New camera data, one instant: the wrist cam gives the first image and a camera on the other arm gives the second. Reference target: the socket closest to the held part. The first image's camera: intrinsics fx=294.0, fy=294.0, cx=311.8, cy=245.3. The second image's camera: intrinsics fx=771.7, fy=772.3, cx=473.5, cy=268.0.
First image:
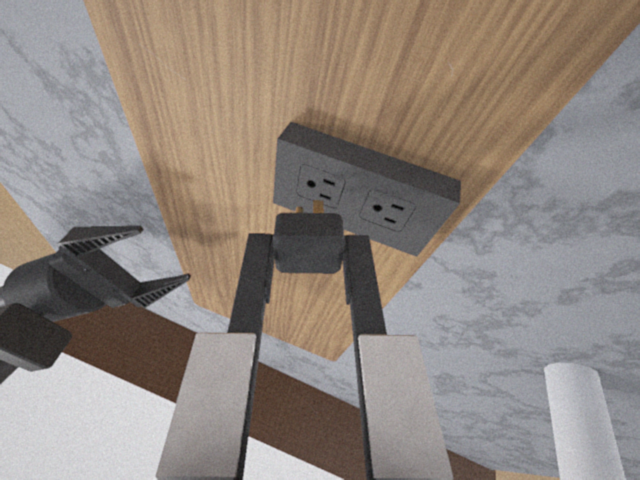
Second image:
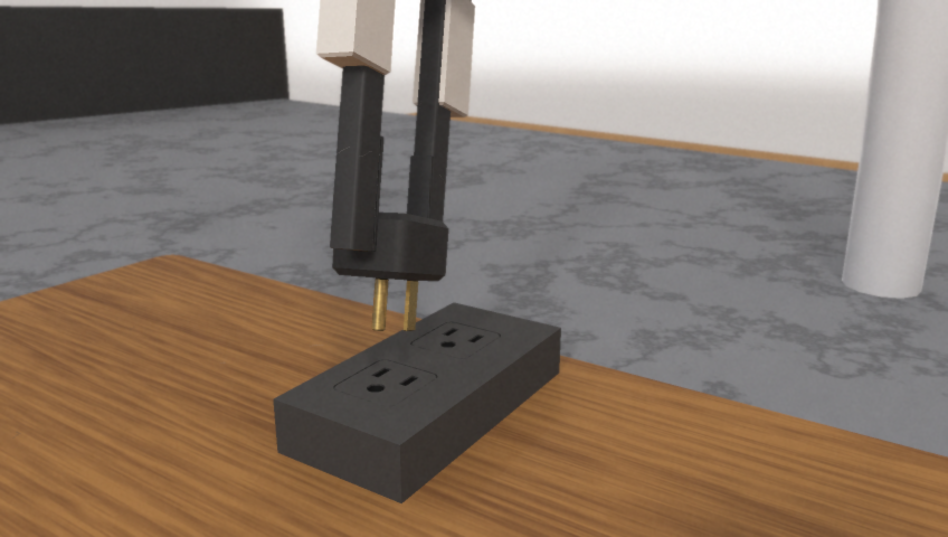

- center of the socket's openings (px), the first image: (319, 187)
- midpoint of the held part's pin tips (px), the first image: (309, 208)
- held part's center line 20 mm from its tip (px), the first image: (309, 231)
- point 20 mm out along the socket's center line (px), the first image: (309, 207)
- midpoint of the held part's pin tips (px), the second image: (386, 329)
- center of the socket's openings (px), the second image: (386, 381)
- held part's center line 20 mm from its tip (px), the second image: (390, 273)
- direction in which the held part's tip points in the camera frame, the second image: [-0.07, 1.00, -0.01]
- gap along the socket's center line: 20.5 mm
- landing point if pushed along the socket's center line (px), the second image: (388, 382)
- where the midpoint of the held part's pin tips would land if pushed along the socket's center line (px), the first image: (319, 188)
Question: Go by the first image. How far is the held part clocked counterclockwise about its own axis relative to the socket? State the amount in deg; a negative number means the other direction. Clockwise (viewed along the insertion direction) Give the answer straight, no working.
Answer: 9
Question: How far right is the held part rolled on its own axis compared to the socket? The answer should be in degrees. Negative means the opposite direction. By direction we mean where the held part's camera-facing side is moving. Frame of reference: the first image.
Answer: -9
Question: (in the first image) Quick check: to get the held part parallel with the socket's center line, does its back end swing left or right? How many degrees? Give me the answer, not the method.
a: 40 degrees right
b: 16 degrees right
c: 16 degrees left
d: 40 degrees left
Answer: c
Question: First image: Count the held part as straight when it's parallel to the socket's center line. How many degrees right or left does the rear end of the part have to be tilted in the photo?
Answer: 16° left.
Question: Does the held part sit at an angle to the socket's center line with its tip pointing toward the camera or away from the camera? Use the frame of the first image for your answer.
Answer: away
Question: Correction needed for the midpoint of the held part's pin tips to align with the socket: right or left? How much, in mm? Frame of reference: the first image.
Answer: 0.3 mm left
